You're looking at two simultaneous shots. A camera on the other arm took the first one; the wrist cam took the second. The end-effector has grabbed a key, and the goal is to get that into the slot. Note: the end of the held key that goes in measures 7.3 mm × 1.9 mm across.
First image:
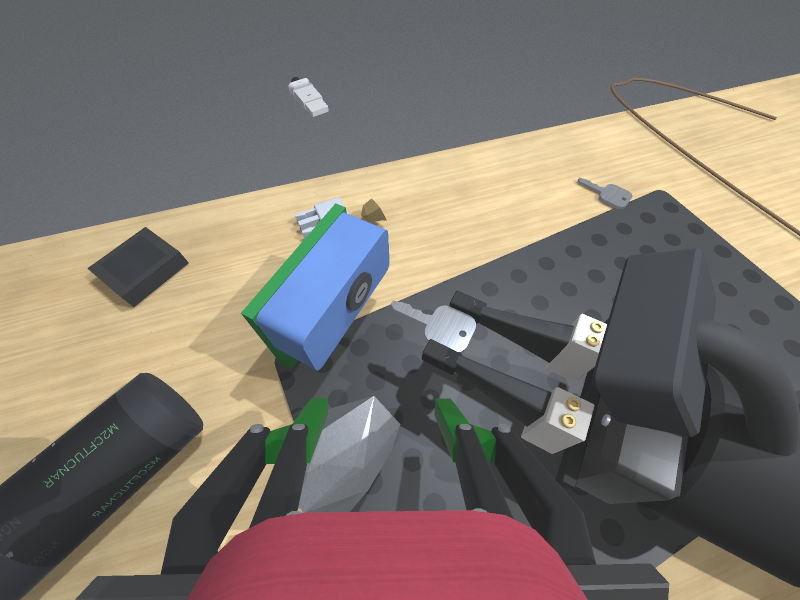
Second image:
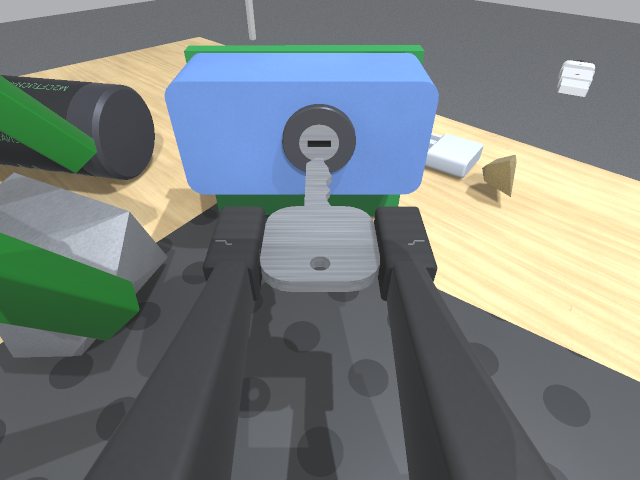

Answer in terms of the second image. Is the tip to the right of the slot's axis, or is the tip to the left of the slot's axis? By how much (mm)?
Right, 0.1 mm
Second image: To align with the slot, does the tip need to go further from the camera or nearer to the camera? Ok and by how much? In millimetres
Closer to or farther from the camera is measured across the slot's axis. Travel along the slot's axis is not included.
Further, 5.3 mm
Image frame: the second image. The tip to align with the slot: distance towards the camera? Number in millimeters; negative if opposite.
-5.3
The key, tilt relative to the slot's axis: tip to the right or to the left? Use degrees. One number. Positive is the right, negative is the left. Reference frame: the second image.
0
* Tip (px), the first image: (392, 302)
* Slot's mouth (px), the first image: (361, 292)
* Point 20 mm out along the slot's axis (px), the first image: (391, 306)
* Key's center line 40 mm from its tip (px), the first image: (457, 332)
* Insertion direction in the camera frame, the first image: [-0.88, -0.41, 0.25]
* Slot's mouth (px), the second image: (319, 143)
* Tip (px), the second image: (319, 160)
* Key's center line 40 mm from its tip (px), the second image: (320, 258)
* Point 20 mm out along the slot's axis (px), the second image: (319, 175)
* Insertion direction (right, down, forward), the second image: [0.00, -0.66, 0.75]
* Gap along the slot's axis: 20.7 mm
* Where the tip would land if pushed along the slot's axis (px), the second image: (319, 128)
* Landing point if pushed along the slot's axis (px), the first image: (360, 287)
